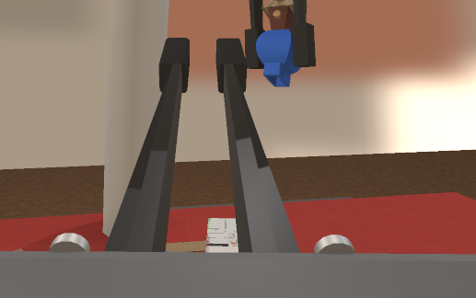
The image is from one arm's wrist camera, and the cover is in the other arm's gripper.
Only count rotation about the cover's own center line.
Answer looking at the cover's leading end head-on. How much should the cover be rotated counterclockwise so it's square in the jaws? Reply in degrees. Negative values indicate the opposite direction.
4.0

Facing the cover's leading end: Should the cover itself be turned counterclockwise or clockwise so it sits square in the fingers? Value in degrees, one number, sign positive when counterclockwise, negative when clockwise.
4.0
